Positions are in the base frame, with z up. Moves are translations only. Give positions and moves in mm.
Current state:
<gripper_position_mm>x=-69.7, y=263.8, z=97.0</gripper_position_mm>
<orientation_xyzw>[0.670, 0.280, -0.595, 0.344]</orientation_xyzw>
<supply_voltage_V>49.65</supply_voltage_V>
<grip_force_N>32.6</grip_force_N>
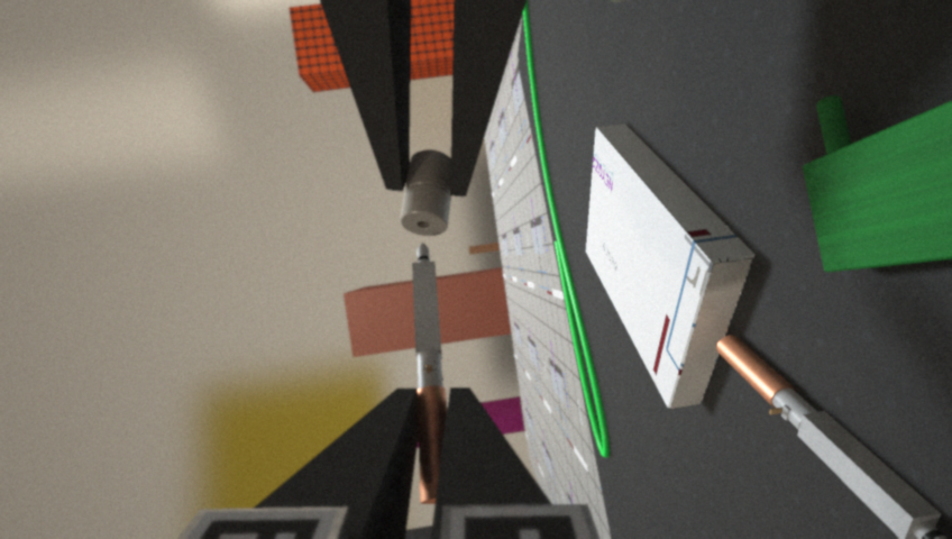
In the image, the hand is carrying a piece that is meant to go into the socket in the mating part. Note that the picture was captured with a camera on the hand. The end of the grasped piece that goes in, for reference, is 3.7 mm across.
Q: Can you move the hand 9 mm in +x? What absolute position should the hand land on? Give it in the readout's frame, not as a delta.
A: x=-60.7, y=263.8, z=97.0
